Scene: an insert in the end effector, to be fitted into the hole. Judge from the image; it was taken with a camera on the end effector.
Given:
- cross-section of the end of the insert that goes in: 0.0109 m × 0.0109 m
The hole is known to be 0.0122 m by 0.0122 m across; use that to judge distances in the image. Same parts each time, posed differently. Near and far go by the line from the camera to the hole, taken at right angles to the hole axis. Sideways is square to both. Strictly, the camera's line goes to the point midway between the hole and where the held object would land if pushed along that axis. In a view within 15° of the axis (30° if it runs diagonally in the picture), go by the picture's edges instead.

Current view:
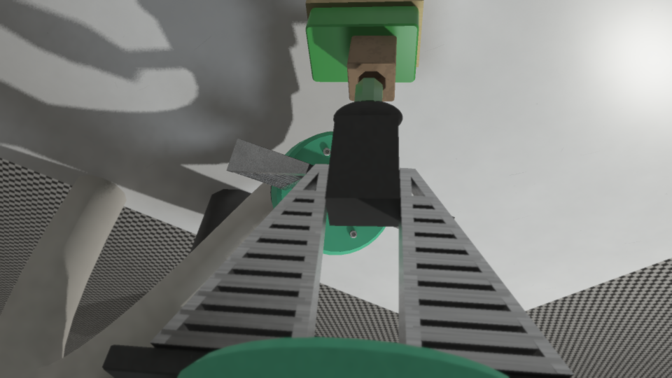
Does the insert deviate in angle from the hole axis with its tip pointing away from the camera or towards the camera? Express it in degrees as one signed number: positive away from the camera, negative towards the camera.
0
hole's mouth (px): (371, 83)
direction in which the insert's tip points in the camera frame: [0.08, -0.77, 0.64]

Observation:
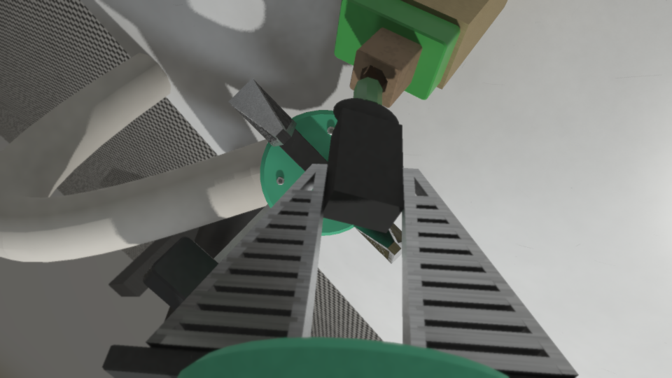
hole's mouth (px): (373, 80)
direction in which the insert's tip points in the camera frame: [0.08, -0.77, 0.64]

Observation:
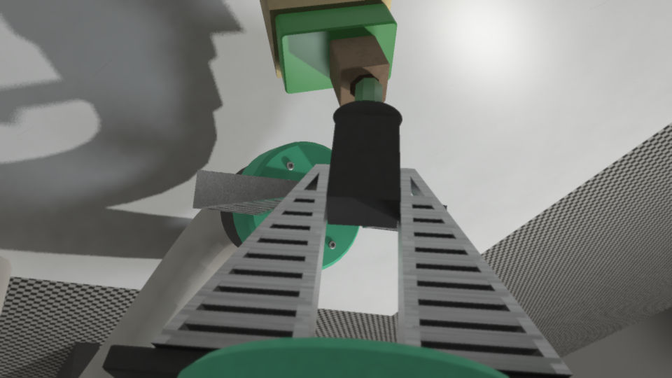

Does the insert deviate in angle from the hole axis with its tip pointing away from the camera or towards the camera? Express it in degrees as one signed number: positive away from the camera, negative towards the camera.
7
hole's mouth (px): (364, 87)
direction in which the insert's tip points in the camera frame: [0.08, -0.77, 0.64]

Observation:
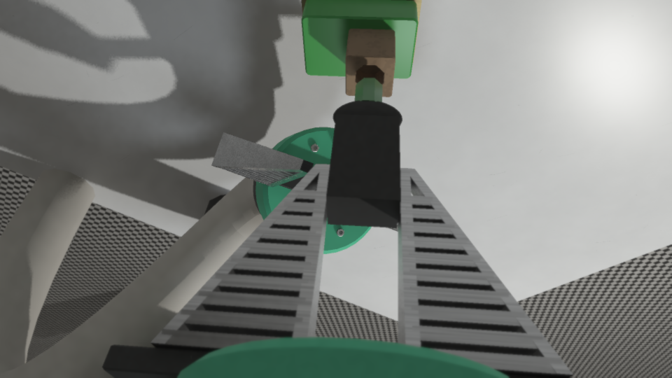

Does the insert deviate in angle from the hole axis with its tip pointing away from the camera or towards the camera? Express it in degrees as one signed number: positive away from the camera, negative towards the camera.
0
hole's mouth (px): (369, 77)
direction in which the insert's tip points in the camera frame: [0.08, -0.77, 0.64]

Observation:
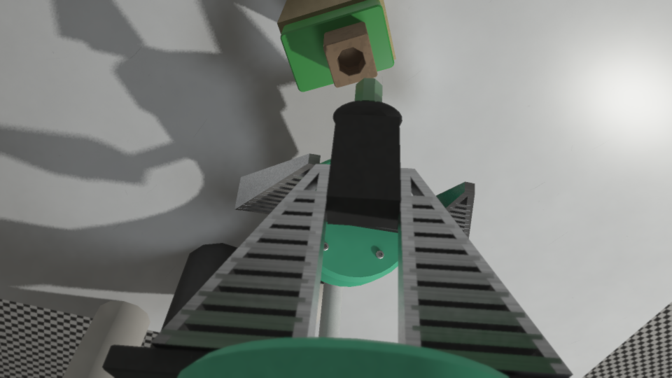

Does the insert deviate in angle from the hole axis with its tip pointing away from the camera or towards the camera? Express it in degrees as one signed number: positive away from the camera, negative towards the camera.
-15
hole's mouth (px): (350, 61)
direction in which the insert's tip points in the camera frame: [0.08, -0.77, 0.64]

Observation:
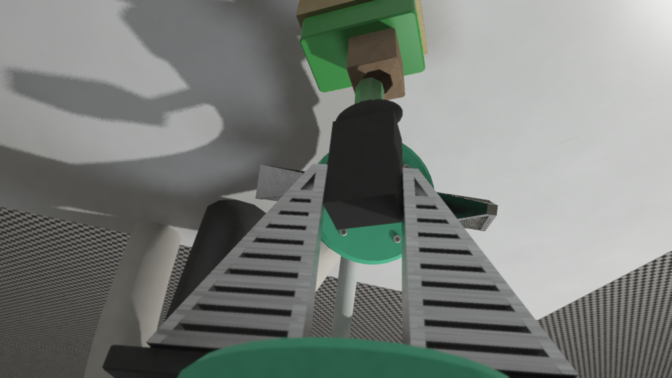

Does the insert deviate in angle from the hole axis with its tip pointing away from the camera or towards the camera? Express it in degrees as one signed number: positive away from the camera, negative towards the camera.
1
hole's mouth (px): (376, 82)
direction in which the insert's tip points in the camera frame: [0.08, -0.77, 0.64]

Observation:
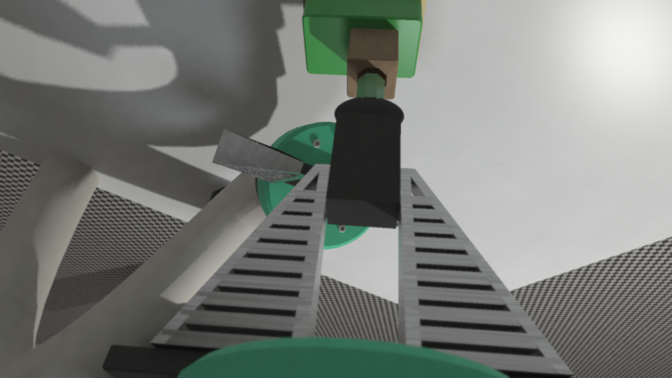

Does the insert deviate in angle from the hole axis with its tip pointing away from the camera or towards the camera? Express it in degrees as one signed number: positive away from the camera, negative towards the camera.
0
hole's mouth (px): (371, 80)
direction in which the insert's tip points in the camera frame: [0.09, -0.80, 0.59]

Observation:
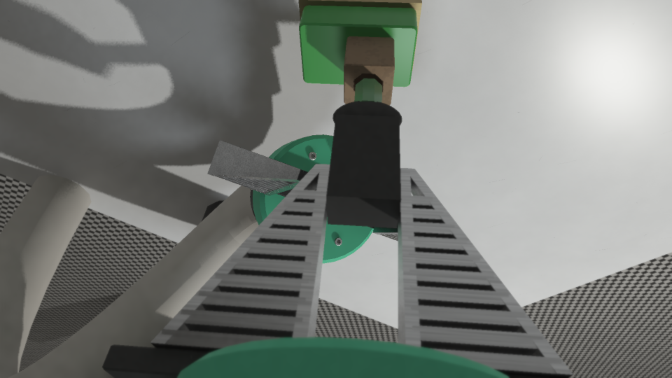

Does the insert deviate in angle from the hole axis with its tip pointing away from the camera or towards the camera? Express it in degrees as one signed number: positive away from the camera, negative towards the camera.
0
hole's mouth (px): (368, 86)
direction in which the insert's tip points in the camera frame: [0.08, -0.76, 0.64]
